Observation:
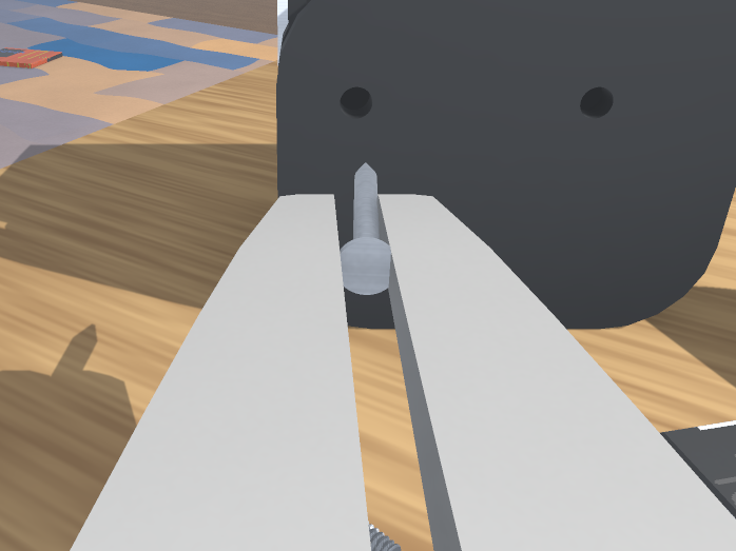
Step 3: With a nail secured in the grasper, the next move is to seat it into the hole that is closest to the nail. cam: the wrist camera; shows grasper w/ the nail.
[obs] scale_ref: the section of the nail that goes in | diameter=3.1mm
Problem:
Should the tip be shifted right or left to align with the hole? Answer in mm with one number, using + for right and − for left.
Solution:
0.7
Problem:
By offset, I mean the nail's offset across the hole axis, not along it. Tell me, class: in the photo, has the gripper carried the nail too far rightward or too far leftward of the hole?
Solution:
It has carried it too far leftward.
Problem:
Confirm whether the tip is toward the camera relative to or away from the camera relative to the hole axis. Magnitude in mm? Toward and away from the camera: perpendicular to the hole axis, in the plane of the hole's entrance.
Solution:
away, 3.2 mm
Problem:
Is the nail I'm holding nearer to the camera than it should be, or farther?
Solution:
It's farther than it should be.
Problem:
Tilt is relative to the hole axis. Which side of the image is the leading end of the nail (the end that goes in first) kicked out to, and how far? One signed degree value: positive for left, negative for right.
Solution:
-4.8°
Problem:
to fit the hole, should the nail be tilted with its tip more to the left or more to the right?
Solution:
left
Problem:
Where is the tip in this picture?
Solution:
(365, 164)
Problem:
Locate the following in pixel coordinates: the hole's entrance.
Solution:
(356, 102)
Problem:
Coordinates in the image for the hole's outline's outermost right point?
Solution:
(372, 98)
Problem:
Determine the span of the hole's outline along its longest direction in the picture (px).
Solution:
33 px
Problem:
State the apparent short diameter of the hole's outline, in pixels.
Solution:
31 px
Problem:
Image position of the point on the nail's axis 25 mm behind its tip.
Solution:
(366, 250)
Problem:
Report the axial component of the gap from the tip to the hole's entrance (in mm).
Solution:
19.2 mm
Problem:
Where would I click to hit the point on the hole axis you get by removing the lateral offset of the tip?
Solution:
(365, 143)
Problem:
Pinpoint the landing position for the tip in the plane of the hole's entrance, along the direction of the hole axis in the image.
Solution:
(356, 121)
